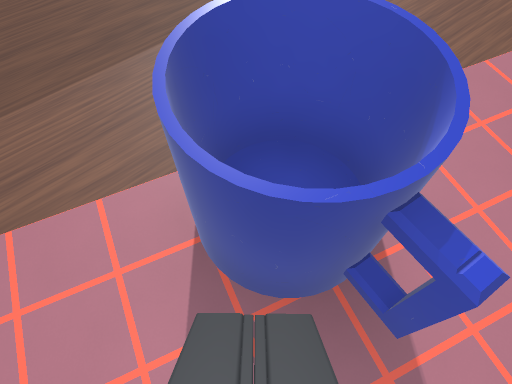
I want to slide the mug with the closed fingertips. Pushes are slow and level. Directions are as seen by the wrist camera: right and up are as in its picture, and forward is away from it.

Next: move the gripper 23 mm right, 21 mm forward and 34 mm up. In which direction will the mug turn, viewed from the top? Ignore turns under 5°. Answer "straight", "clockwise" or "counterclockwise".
counterclockwise

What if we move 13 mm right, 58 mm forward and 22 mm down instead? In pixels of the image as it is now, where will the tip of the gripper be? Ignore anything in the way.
[291, 343]
